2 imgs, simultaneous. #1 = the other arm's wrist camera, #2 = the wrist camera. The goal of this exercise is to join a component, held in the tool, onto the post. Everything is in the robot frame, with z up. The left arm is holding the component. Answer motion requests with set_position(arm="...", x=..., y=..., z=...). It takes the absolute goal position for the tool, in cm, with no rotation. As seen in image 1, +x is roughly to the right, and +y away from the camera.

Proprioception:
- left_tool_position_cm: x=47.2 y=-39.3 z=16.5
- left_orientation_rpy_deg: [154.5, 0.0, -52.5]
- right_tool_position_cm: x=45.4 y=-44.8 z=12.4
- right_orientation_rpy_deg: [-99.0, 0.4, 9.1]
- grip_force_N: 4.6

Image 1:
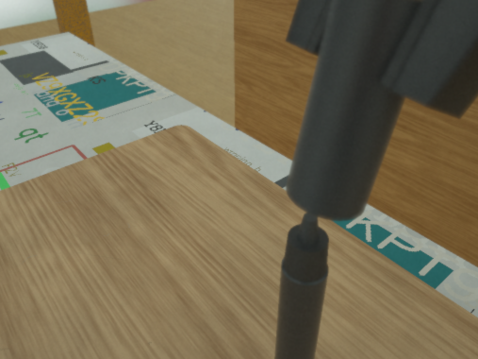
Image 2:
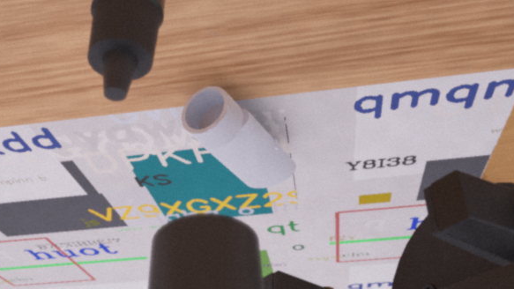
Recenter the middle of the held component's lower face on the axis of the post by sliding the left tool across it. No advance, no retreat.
set_position(arm="left", x=47.1, y=-37.4, z=16.5)
